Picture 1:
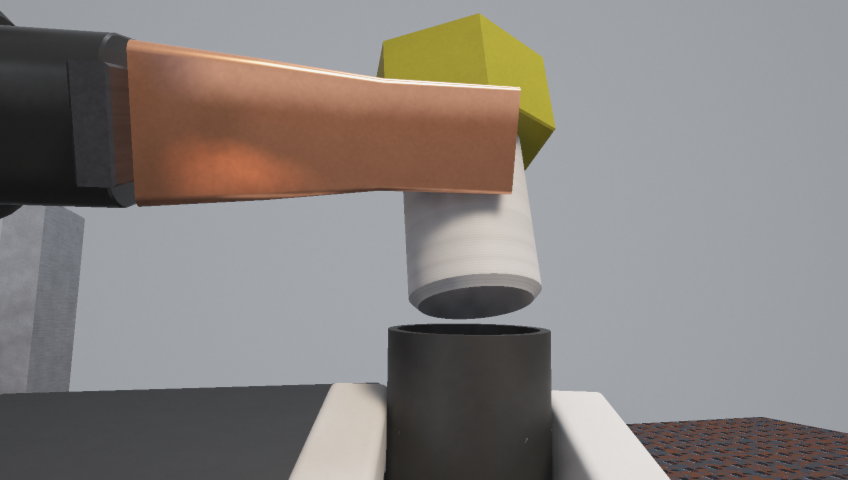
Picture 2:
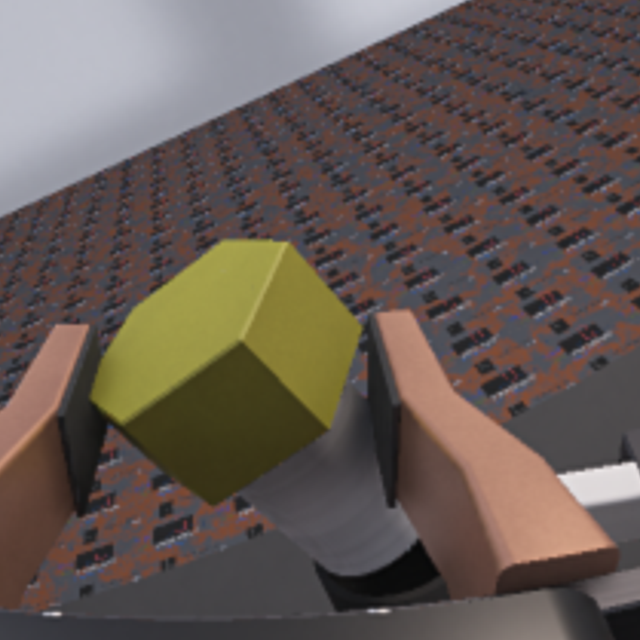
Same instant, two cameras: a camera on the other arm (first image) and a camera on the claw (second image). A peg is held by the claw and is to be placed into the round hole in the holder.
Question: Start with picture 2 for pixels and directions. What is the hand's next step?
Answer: Tilt the peg's back end 18° right, pivoting on its tip. Shift the peg 1.5 mm right and 2.2 mm towards the camera. Then slide it straight in.
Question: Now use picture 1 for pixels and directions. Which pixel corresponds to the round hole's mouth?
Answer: [468, 328]
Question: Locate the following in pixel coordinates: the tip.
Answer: [475, 304]
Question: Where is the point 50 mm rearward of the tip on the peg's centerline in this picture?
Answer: [457, 117]
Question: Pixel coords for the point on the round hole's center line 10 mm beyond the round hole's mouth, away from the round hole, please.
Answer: [468, 282]
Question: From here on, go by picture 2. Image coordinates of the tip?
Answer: [379, 519]
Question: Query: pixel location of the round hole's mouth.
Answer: [395, 539]
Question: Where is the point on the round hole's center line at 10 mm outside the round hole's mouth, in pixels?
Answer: [383, 507]
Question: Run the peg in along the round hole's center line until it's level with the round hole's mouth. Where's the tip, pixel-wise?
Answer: [386, 535]
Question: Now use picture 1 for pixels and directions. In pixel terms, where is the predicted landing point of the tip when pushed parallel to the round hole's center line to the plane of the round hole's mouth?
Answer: [475, 328]
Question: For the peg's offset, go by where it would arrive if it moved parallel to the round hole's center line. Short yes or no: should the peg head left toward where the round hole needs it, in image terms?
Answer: Yes
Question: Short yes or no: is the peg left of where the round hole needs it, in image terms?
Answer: No
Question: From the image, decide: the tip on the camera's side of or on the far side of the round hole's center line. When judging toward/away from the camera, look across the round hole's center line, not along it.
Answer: far side
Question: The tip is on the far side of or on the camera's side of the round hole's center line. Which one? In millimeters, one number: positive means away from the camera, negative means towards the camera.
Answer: 2.1
